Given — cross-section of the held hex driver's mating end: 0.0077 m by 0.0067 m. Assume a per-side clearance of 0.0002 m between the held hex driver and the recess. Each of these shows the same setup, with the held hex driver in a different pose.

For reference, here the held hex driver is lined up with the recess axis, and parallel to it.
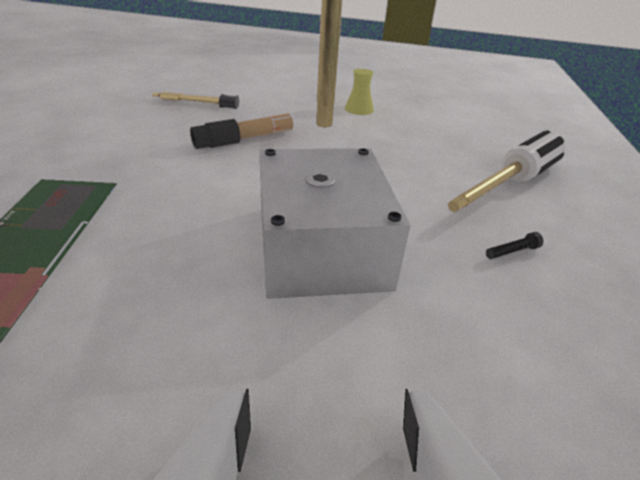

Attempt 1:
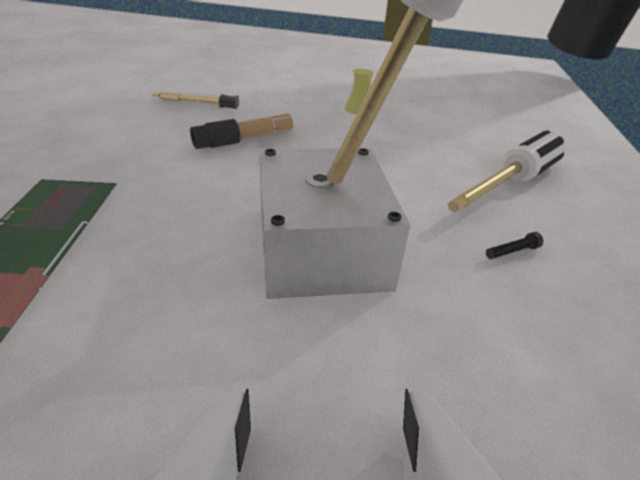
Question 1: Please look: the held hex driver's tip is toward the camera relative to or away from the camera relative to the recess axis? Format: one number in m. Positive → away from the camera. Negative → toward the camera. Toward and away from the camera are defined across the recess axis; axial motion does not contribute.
-0.0032

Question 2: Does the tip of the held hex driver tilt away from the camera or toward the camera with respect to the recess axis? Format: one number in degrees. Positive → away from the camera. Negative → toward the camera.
3

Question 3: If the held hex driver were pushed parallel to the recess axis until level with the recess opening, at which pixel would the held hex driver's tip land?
(333, 182)

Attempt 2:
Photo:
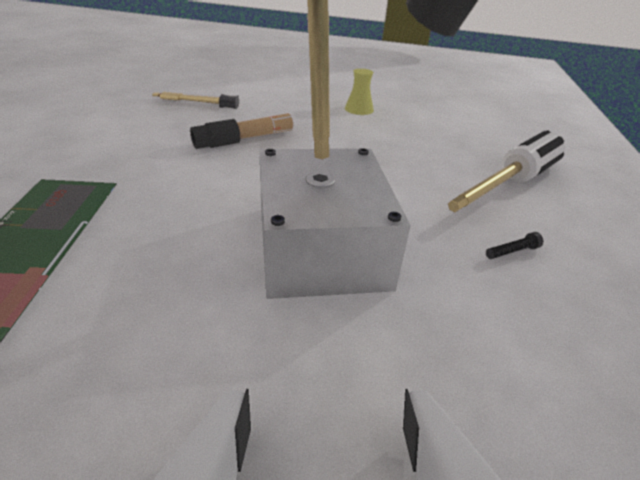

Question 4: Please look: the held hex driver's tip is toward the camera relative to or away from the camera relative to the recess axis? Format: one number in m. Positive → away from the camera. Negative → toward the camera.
-0.0001

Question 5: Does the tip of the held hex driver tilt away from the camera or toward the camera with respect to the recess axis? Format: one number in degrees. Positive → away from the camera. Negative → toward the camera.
4

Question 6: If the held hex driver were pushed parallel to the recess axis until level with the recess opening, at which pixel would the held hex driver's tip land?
(320, 177)

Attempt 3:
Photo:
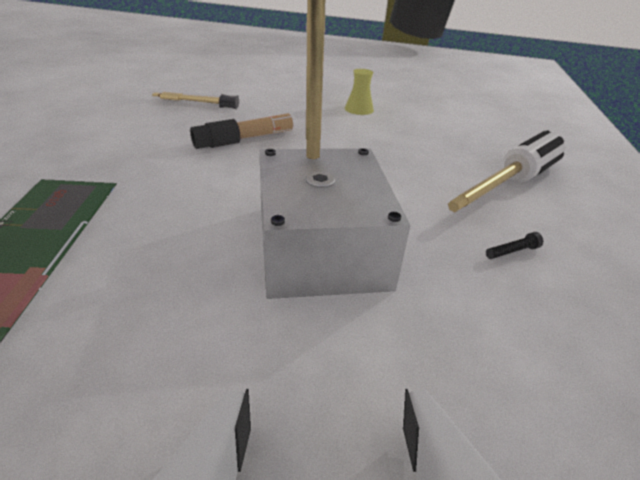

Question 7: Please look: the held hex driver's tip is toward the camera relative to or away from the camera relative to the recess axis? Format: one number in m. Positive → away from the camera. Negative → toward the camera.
0.0207

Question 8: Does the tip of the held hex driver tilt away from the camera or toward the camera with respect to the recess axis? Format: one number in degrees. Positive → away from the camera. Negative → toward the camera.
-1

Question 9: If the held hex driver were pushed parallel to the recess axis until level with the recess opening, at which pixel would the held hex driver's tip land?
(312, 157)

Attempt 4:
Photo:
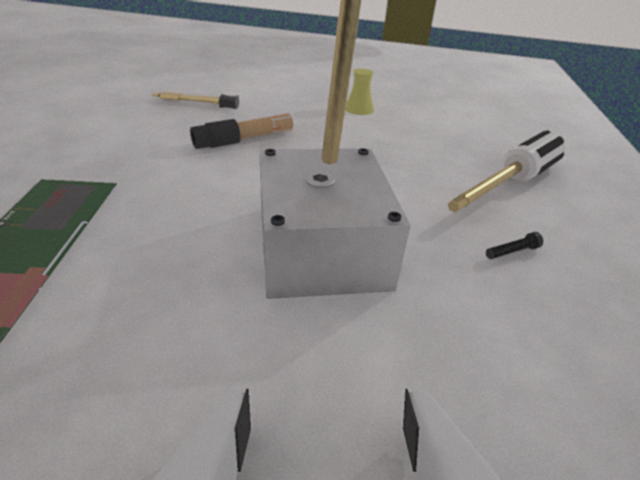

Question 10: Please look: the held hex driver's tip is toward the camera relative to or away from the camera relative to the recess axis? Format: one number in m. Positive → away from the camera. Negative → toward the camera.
-0.0012

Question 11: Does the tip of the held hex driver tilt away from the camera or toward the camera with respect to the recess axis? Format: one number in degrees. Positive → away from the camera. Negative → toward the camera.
-1

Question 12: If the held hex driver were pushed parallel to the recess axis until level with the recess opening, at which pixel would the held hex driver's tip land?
(327, 179)

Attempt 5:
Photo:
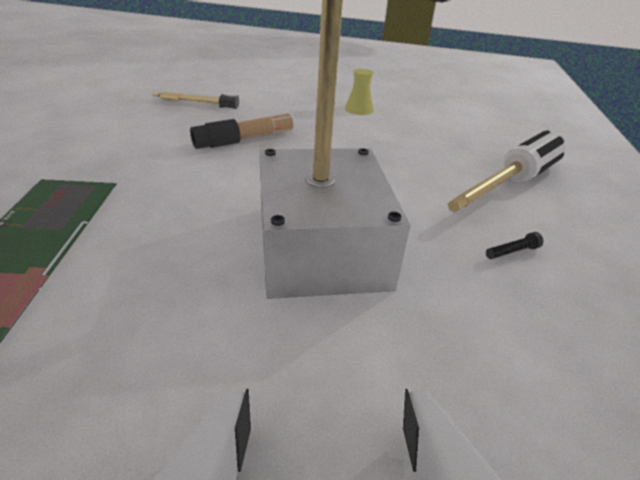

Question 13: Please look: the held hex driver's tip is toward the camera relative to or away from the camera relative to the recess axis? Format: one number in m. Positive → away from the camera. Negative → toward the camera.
0.0000

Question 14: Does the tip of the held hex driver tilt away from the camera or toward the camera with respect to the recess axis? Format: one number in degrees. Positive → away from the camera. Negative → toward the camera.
0

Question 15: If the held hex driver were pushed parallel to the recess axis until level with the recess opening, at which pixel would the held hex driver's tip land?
(320, 177)

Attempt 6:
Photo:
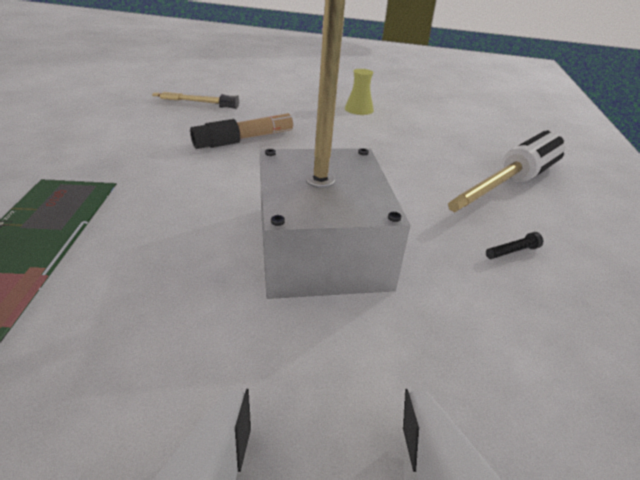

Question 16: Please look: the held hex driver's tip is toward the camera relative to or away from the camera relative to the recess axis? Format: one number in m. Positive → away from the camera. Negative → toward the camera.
0.0014

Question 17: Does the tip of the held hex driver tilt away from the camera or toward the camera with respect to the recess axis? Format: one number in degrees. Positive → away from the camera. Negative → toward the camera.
0

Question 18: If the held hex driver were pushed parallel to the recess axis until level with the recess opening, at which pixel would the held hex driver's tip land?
(320, 176)

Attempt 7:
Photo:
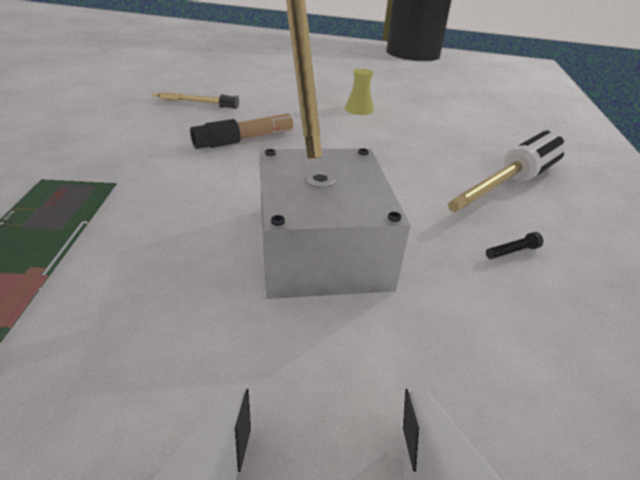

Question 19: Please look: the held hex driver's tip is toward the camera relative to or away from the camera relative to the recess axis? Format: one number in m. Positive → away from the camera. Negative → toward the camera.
-0.0008

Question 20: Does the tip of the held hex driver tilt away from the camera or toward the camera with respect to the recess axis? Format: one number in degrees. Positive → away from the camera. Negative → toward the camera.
-16

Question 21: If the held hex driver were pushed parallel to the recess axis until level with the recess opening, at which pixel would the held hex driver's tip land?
(313, 178)
